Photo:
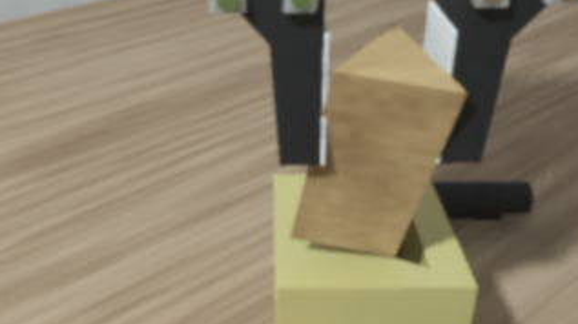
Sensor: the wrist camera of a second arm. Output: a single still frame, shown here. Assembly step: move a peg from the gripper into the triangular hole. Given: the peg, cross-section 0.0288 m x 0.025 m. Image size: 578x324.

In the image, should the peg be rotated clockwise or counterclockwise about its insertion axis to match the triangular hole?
clockwise
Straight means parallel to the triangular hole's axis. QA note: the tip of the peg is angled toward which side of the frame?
Left
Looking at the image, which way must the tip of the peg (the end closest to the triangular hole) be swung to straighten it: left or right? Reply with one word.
right
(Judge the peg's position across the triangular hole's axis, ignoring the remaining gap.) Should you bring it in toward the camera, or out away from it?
Out away from it
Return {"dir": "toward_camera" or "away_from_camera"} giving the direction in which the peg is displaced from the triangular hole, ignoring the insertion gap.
{"dir": "toward_camera"}
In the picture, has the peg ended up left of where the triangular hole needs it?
Yes
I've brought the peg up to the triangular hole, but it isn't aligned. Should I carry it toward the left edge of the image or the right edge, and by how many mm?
The right edge, 11.8 mm
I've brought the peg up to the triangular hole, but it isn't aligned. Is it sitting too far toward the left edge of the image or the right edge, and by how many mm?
The left edge, 11.8 mm
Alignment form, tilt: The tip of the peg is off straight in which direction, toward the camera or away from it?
The tip is off straight by 12° away from the camera.
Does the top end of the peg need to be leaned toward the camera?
No
